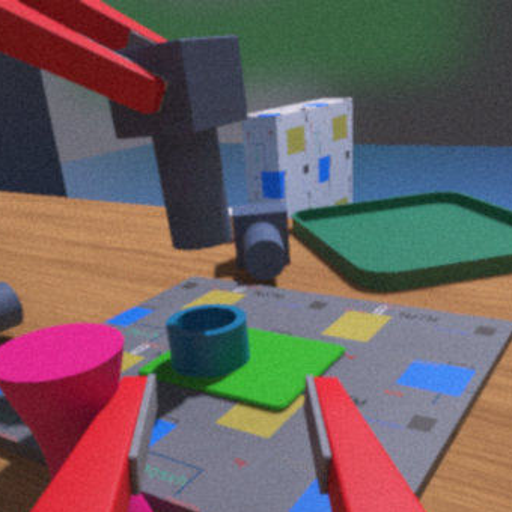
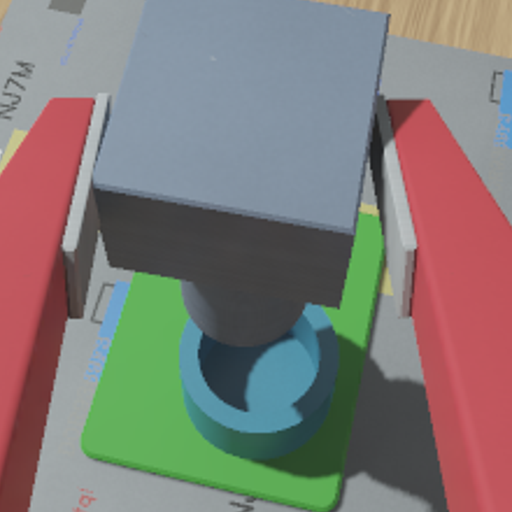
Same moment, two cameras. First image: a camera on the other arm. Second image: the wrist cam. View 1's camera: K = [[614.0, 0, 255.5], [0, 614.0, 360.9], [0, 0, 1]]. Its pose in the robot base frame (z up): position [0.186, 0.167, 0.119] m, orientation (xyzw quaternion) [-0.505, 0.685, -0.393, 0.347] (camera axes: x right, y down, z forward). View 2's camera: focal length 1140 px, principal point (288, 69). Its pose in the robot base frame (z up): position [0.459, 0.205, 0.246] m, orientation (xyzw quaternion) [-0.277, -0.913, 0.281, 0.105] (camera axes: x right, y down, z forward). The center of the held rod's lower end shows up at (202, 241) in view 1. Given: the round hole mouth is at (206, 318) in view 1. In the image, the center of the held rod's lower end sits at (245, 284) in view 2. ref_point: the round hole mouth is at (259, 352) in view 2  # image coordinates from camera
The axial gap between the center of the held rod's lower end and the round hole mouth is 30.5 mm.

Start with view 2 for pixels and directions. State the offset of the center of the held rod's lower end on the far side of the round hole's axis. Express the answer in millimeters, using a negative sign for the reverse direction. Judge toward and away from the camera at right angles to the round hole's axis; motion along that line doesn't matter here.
1
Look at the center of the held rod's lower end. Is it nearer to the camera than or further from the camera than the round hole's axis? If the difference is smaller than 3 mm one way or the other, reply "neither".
neither
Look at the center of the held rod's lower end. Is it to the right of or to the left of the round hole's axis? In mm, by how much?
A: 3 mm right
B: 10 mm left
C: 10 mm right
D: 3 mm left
D
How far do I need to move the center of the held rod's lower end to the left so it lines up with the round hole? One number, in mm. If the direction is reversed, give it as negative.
-3
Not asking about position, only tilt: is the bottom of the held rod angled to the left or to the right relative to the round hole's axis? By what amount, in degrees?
0.1 degrees left
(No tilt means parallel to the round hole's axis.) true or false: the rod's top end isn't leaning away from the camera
true
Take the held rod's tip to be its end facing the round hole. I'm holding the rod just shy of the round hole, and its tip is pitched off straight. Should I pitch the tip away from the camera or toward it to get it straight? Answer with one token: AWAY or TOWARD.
TOWARD
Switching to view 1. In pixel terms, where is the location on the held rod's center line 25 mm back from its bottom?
(191, 173)
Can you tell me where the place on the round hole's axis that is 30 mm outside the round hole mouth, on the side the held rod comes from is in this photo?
(196, 245)
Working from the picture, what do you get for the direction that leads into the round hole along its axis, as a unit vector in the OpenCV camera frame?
[0.08, 0.89, 0.45]
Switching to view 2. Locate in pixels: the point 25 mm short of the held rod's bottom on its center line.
(246, 226)
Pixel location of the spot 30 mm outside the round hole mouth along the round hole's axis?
(261, 291)
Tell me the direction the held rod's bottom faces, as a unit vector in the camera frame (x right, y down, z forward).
[-0.04, 0.53, 0.85]
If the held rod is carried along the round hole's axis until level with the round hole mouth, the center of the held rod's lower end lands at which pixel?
(244, 347)
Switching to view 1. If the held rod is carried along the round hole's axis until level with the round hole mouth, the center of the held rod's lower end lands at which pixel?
(211, 316)
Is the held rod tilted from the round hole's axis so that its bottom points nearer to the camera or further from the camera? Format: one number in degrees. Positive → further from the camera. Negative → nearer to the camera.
-1.3
